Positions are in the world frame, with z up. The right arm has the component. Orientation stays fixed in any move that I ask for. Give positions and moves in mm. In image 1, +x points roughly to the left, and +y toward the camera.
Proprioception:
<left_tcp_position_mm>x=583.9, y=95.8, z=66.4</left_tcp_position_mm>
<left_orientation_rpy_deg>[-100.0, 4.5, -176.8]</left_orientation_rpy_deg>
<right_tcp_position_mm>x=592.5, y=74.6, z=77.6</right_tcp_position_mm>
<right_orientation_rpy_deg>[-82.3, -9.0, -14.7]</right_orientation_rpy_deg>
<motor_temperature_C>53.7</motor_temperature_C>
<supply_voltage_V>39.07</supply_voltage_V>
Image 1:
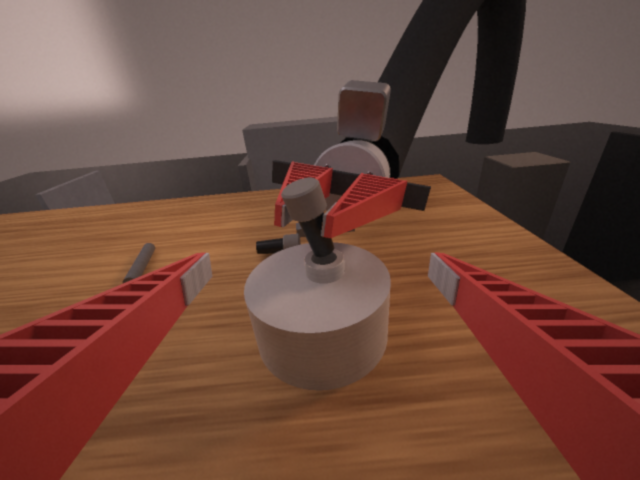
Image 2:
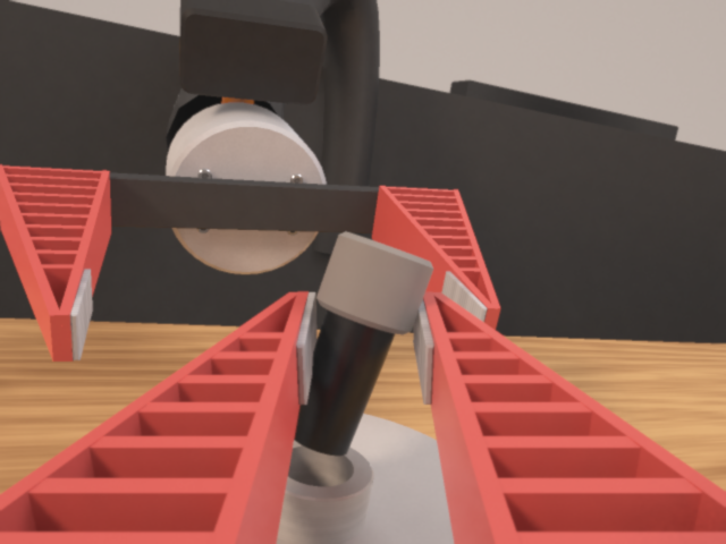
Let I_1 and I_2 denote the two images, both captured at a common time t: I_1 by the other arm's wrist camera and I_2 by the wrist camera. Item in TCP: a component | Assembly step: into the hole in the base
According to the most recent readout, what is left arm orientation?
[-100.0, 4.5, -176.8]

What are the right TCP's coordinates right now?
x=592.5, y=74.6, z=77.6

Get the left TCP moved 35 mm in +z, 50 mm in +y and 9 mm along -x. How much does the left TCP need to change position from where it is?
x=-9.0, y=50.0, z=35.0
